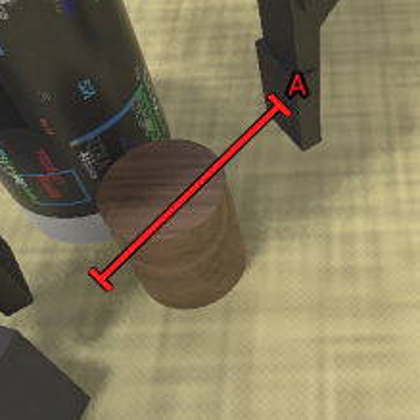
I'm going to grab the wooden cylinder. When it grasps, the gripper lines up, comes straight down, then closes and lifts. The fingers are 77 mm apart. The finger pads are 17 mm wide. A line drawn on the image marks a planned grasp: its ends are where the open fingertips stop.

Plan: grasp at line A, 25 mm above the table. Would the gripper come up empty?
No
